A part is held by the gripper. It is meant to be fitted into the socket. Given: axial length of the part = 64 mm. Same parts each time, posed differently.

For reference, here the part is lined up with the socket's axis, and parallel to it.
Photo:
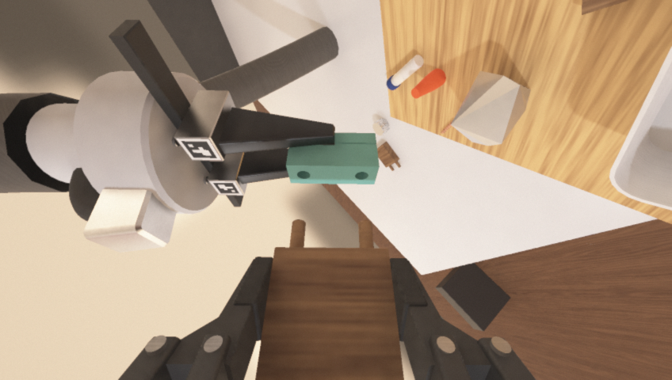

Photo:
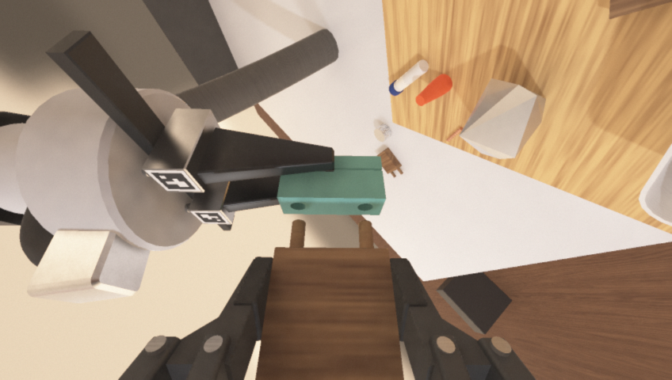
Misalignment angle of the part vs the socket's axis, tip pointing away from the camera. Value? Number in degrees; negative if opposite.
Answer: 0

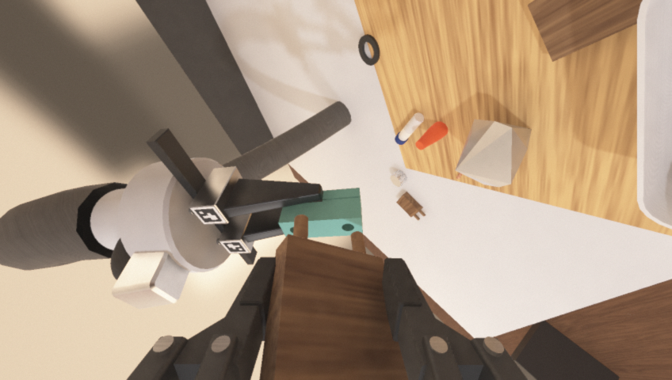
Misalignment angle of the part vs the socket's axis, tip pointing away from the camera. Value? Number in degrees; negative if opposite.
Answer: -2
